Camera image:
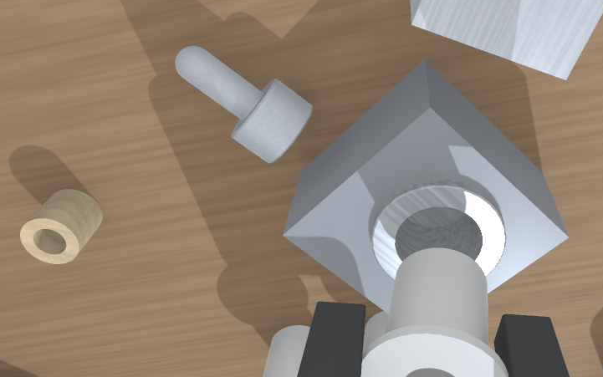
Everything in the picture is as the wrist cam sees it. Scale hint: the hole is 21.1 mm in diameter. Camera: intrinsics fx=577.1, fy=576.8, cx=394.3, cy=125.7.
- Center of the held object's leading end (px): (440, 284)
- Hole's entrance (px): (438, 242)
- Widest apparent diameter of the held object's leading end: 92 px
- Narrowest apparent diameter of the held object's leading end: 70 px
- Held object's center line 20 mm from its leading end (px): (434, 356)
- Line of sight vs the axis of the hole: 39°
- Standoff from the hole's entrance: 1.15 cm
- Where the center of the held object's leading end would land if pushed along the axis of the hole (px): (437, 250)
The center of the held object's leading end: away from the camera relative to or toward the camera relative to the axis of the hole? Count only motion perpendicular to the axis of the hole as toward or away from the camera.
Away
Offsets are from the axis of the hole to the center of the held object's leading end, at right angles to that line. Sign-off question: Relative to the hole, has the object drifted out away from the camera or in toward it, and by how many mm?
Out away from the camera, 2.4 mm
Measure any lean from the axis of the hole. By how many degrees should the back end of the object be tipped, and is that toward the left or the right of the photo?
7°, toward the right.
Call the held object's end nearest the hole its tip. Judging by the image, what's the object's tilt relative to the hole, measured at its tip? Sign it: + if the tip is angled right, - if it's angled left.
7°
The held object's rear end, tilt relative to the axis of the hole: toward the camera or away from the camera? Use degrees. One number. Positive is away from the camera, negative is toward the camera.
-1
